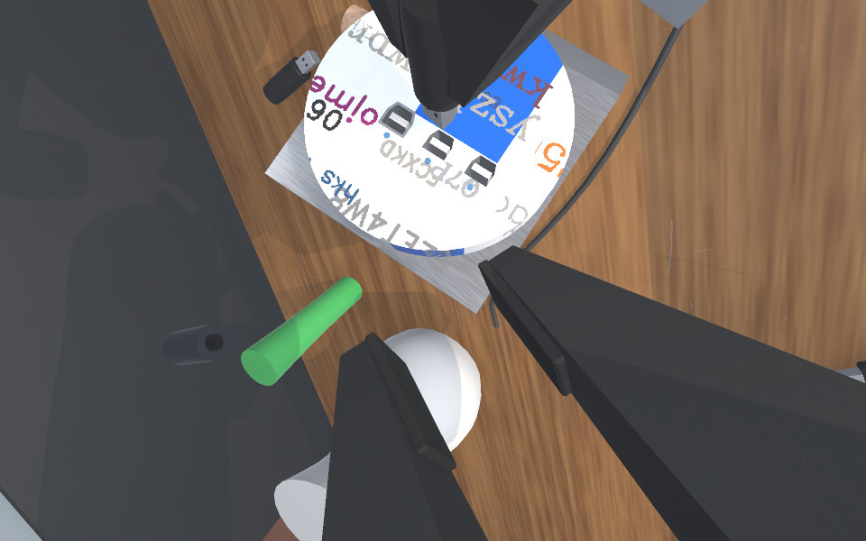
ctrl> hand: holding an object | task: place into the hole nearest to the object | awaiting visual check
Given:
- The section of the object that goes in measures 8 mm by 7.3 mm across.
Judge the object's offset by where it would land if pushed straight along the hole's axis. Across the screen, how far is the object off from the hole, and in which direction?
1.8 mm to the right

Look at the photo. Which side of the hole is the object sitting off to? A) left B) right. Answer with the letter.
B

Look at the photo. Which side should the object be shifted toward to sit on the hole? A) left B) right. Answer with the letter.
A

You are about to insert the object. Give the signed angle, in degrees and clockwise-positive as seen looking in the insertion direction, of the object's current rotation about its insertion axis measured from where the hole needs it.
+12°

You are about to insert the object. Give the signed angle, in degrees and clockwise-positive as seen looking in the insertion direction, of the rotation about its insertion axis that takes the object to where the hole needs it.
-12°

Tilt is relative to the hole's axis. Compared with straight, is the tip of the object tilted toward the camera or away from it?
The tip is tilted 5° toward the camera.

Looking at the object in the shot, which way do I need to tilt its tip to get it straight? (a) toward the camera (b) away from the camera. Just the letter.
b

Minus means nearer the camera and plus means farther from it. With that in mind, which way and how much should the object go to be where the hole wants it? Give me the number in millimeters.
-5.2 mm

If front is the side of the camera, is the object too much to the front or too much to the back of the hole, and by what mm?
Too much to the back, 5.2 mm.

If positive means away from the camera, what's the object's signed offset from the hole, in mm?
+5.2 mm
